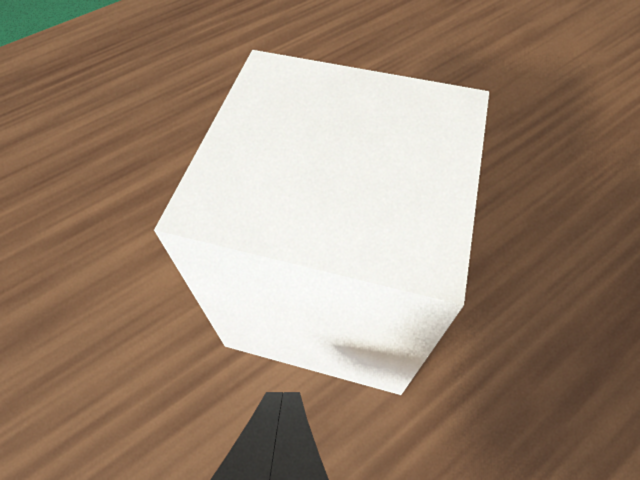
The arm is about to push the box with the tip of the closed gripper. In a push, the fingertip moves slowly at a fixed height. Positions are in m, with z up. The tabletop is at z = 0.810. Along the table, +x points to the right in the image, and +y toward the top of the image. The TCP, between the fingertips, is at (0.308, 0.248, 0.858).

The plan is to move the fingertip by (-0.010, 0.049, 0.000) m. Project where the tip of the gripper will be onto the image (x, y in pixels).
(257, 235)

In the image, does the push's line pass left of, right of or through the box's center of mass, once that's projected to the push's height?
Left of it

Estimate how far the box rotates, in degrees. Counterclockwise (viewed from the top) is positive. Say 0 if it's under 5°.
-27
